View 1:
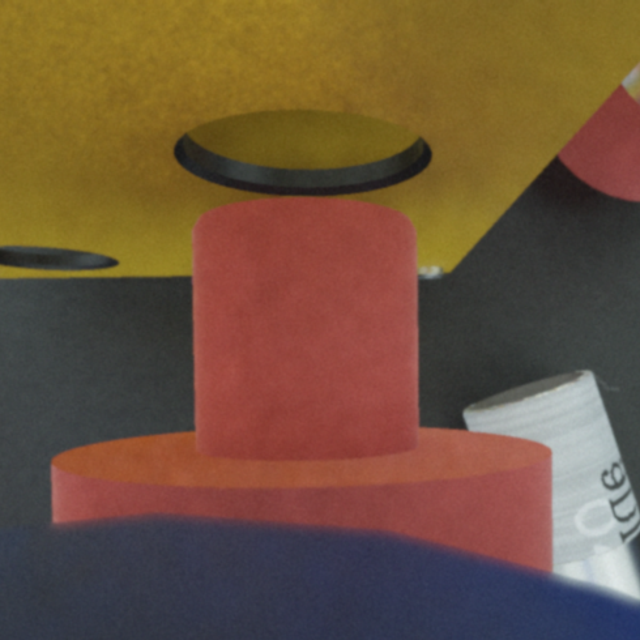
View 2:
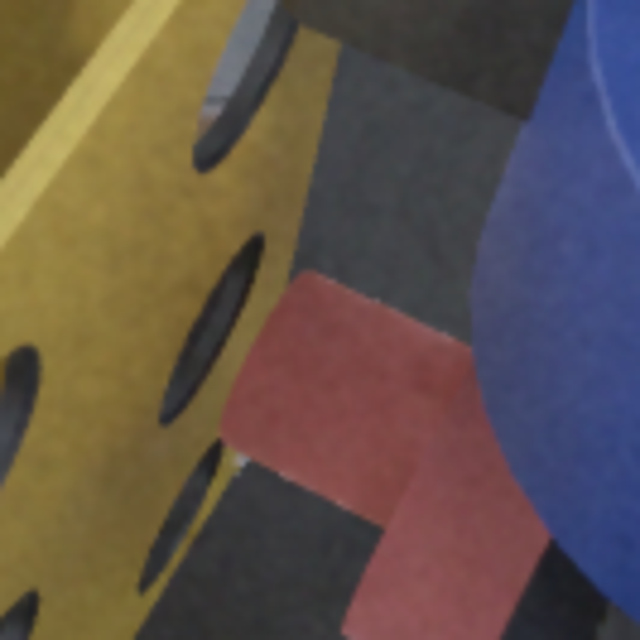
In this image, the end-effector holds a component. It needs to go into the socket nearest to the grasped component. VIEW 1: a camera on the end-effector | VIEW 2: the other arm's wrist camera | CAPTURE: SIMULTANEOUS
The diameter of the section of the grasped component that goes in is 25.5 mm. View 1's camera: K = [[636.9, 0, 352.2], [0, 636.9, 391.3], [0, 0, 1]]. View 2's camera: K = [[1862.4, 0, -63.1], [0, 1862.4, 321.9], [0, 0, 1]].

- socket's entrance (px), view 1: (304, 161)
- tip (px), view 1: (305, 226)
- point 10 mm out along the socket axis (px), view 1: (306, 249)
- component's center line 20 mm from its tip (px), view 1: (308, 400)
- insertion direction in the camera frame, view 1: [-0.01, -1.00, -0.03]
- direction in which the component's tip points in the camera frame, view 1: [-0.01, -1.00, -0.03]
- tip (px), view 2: (262, 355)
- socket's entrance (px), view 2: (212, 330)
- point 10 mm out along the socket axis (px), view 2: (280, 364)
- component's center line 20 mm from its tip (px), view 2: (402, 425)
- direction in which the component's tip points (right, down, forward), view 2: [-0.84, -0.44, 0.30]
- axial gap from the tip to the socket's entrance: 7.4 mm
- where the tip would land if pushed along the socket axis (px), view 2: (212, 330)
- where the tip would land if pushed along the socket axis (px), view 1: (304, 161)

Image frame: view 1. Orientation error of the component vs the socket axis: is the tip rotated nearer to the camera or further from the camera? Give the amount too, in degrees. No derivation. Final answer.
0 deg

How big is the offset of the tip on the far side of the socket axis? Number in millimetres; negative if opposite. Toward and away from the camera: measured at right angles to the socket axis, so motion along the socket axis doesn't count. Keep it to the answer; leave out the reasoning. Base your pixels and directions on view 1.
0.0

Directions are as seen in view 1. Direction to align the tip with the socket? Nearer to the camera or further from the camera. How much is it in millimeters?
0.0 mm
